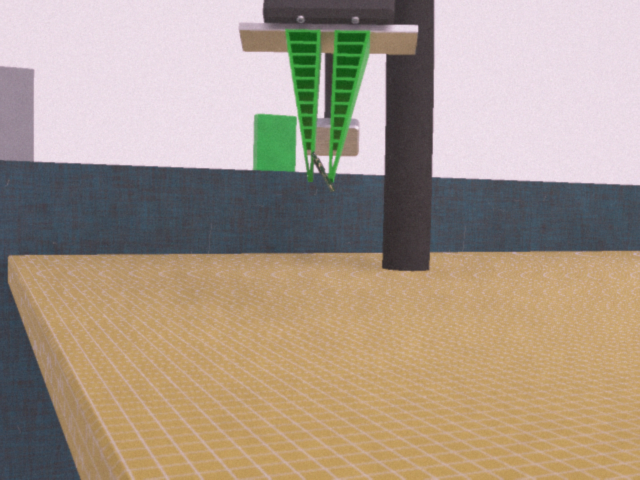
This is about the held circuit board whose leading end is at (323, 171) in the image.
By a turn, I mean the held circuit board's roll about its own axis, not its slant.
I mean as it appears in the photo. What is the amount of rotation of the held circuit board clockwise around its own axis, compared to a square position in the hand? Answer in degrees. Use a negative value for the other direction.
-30.1
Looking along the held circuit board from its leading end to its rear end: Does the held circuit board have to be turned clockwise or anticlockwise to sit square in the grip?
clockwise
